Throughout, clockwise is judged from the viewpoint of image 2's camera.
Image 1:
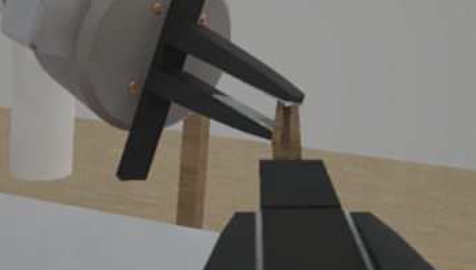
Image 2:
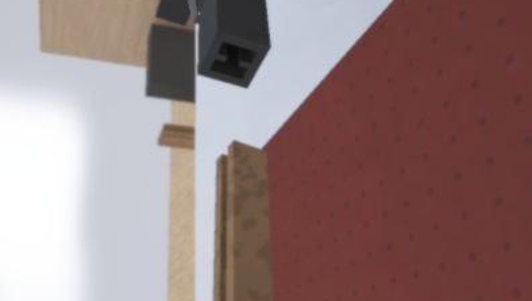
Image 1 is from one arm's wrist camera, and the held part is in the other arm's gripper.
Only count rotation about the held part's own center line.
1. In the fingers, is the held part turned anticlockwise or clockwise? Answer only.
Clockwise
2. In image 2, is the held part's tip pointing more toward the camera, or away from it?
Away
